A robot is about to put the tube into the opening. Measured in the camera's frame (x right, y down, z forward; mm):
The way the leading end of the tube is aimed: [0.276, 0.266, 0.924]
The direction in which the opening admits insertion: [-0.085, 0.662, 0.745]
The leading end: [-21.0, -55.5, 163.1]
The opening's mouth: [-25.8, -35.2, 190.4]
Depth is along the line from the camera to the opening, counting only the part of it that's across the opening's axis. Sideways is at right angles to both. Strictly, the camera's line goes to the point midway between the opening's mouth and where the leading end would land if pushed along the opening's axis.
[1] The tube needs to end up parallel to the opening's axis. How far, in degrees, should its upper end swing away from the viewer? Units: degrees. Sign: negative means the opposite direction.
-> +24
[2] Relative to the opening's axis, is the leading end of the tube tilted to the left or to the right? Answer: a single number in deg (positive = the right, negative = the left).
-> +23
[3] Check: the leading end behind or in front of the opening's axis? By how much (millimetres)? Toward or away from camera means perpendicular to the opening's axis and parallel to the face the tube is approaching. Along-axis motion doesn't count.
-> in front, 3.1 mm
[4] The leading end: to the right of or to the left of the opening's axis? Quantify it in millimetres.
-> right, 1.5 mm
